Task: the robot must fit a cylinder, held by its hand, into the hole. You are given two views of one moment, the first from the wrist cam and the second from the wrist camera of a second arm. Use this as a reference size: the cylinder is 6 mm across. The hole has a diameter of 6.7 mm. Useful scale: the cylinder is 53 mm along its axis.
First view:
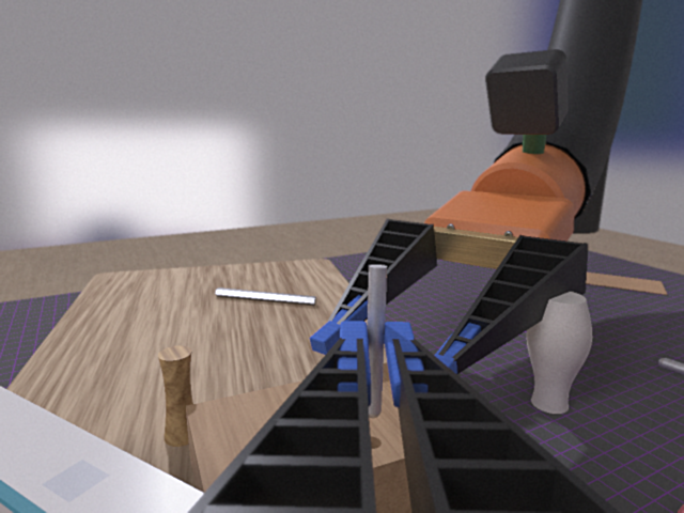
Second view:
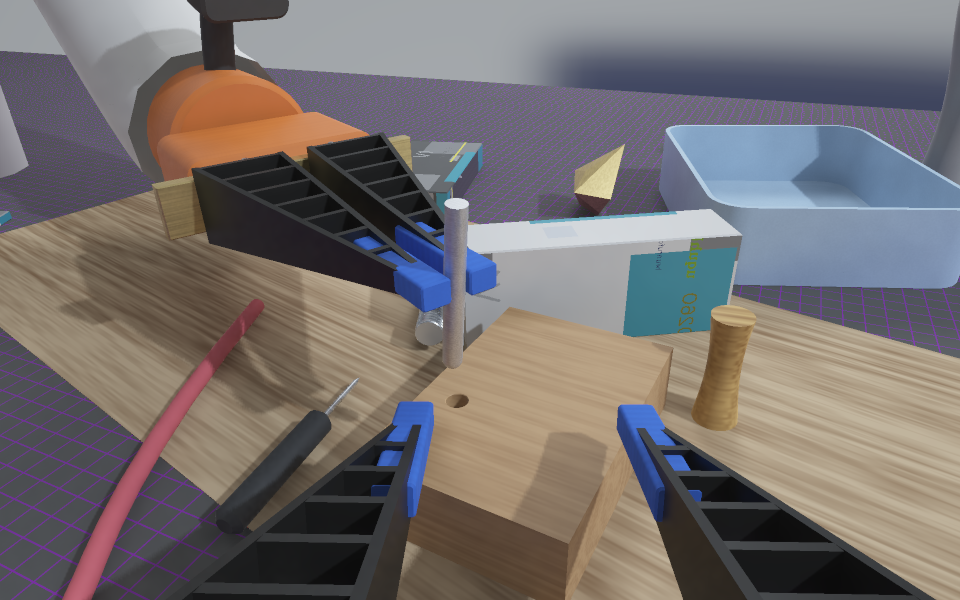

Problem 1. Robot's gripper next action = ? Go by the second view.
Tilt the cylinder's rear end 3.3° left and 7.1° away from the camera, pivoting on its lower end. Shift the cylinder 1.0 mm right and 1.6 mm towards the camera. Then slide it straight in.
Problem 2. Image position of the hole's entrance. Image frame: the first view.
[371, 442]
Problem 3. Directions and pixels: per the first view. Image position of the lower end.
[372, 417]
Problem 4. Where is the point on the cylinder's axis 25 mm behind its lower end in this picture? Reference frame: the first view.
[375, 347]
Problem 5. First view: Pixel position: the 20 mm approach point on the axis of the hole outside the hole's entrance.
[373, 392]
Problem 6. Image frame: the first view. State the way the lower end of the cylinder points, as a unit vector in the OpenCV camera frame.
[-0.03, 0.99, 0.12]
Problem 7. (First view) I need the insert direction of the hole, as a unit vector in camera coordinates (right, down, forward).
[-0.01, 0.97, 0.25]
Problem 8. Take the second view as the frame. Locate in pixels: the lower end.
[452, 366]
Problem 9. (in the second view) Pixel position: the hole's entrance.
[457, 400]
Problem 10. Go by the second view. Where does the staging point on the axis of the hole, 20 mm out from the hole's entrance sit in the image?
[454, 344]
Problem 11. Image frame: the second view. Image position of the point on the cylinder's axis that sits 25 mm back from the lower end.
[454, 296]
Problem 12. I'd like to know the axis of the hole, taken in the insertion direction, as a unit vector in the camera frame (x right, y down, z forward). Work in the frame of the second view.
[0.02, 0.88, 0.48]
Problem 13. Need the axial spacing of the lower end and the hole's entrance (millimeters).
11.4
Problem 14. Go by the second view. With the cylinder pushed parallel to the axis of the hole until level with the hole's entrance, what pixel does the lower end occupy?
[453, 397]
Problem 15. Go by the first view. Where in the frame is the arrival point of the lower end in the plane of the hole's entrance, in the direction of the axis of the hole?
[371, 445]
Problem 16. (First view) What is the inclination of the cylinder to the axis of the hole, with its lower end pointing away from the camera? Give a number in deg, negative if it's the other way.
-7.8
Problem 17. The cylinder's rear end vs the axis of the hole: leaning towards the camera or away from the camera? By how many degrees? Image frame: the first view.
7.8° away
